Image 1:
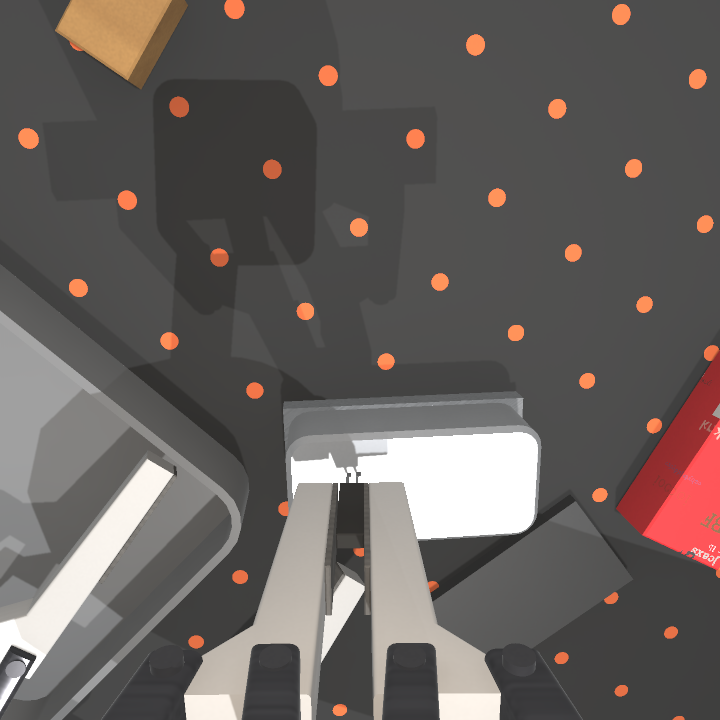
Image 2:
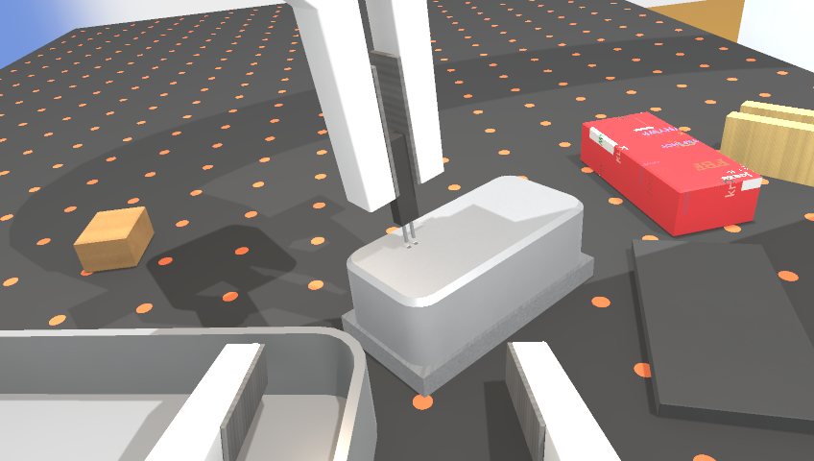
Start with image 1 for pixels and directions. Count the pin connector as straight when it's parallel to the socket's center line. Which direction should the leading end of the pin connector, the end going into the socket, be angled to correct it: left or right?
left
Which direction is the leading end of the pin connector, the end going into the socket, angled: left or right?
right
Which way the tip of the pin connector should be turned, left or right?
It should be turned to the left.
